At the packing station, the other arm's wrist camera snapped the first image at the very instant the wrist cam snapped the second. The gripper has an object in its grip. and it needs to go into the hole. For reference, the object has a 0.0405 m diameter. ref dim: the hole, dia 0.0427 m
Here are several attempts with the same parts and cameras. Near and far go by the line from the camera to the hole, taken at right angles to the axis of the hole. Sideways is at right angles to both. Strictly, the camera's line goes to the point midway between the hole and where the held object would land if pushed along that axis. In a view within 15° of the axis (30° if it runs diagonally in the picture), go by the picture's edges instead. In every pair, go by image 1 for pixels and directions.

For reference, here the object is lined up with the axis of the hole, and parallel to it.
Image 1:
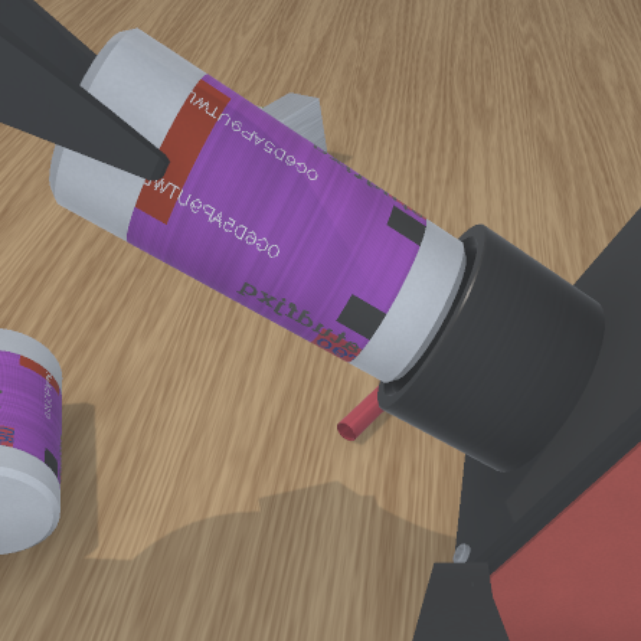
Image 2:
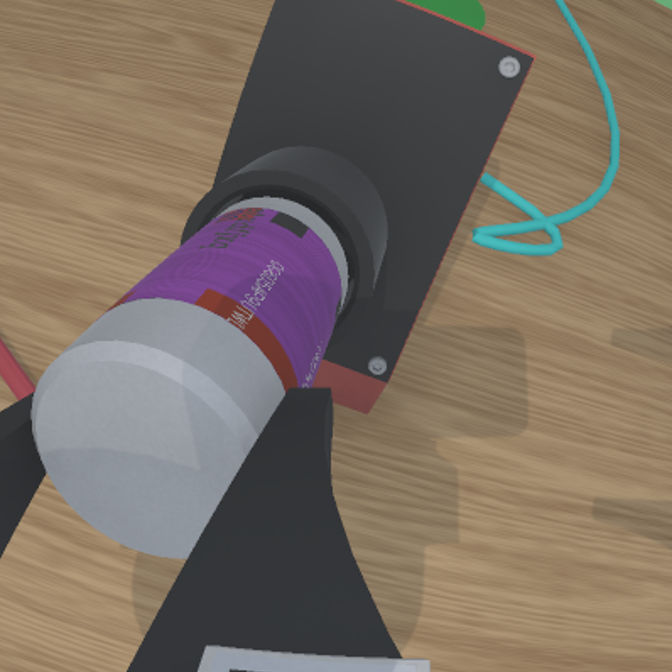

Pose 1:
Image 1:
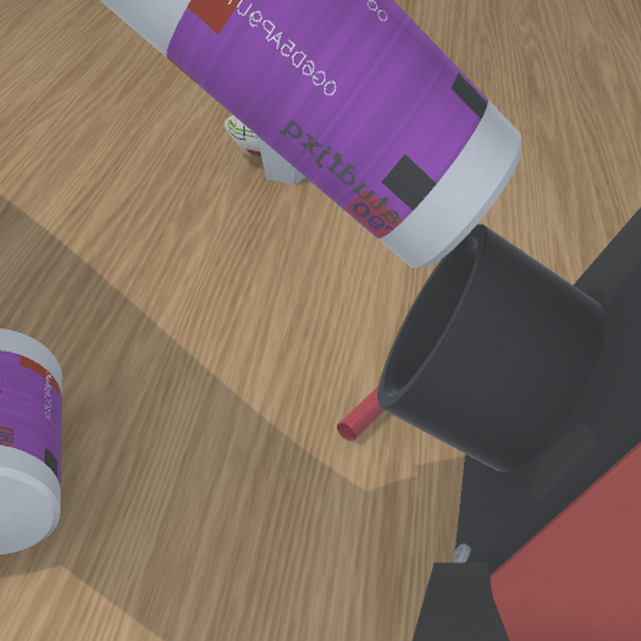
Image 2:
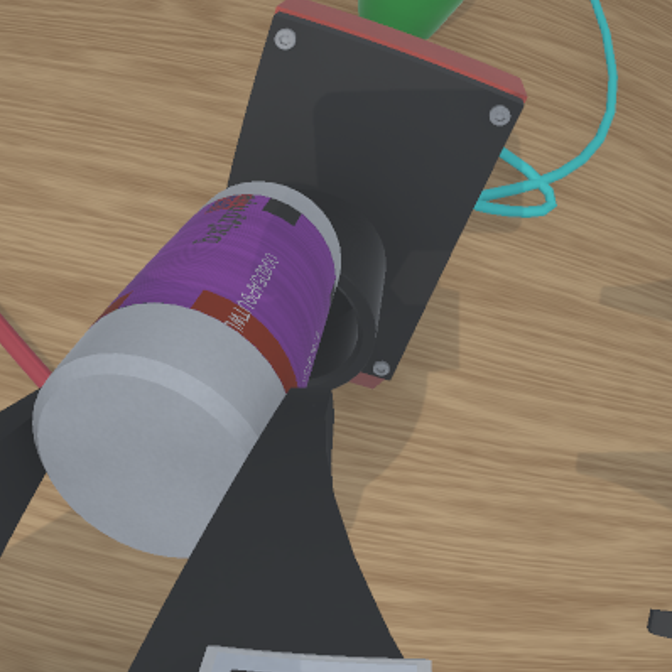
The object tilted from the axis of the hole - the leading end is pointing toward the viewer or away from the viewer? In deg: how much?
2 degrees away

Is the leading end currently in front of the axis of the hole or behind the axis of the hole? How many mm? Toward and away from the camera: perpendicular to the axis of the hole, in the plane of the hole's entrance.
2.9 mm in front

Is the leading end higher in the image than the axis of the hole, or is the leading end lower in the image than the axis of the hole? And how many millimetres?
28.1 mm higher
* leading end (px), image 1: (469, 206)

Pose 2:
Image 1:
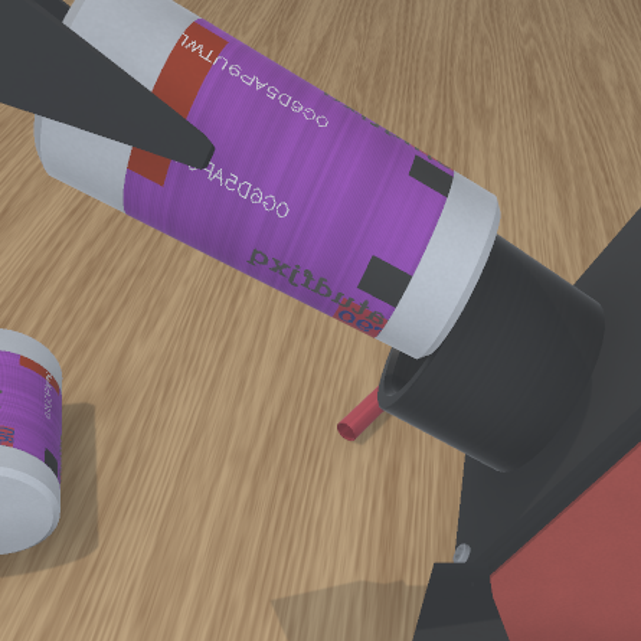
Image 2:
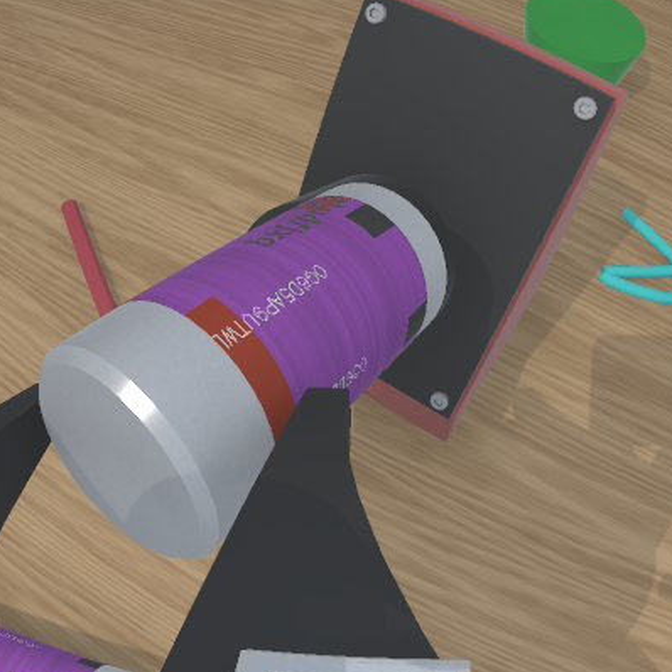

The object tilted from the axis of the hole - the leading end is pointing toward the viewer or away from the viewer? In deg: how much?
3 degrees toward

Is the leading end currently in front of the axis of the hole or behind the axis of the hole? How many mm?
21.0 mm in front

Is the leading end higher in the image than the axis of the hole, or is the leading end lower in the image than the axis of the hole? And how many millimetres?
11.0 mm higher
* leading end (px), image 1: (460, 282)
